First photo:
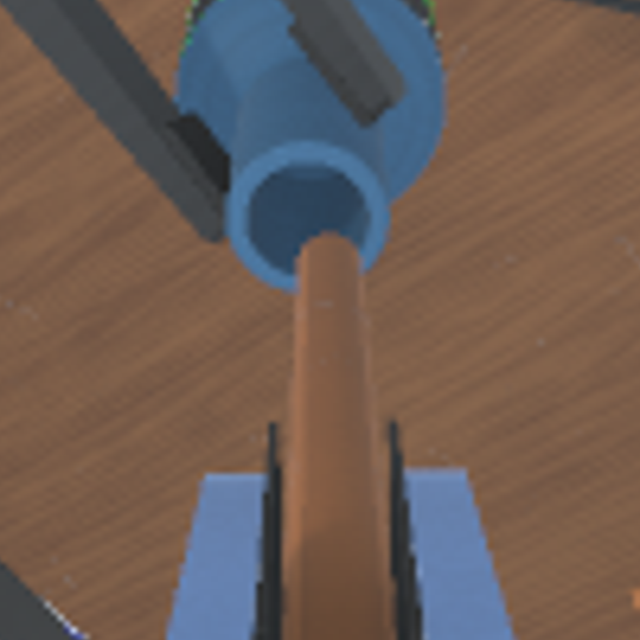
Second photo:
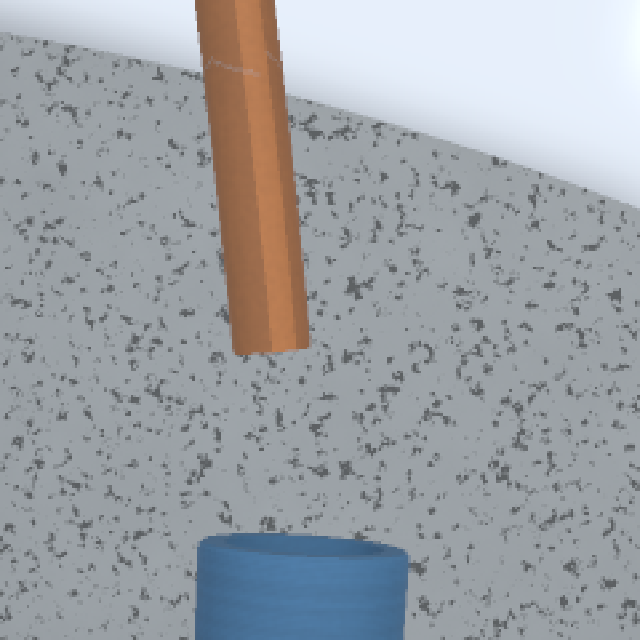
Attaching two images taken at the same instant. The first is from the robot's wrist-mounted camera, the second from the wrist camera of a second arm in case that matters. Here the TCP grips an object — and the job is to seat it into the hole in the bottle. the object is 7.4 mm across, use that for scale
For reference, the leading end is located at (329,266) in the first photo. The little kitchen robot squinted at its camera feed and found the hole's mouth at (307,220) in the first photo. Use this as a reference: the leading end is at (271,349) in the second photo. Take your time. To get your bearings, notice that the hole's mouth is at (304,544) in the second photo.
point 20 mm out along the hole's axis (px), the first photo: (306,296)
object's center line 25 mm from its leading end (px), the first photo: (331,334)
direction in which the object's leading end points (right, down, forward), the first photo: [0.02, -0.04, 1.00]
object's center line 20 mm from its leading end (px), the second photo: (250,141)
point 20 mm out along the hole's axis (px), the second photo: (314,335)
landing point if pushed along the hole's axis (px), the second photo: (263,542)
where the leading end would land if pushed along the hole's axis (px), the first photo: (329,198)
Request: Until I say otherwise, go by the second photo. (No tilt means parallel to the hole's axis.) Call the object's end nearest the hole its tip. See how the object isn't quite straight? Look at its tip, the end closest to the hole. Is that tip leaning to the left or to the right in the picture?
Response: Right
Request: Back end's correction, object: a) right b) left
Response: a
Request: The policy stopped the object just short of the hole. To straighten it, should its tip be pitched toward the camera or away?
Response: Its tip should be pitched toward the camera.
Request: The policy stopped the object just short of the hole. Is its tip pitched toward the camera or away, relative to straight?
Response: Its tip is pitched away from the camera.
